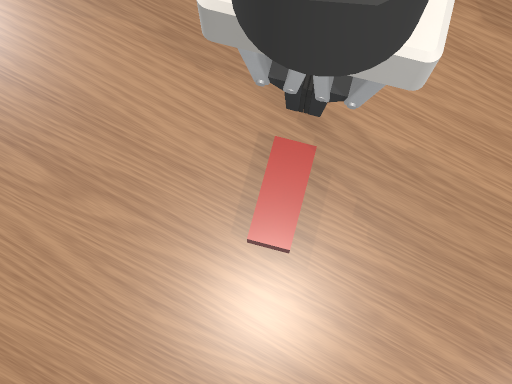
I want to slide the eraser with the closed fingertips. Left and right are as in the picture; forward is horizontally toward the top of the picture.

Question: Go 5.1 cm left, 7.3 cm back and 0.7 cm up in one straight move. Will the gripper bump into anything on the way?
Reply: Yes.
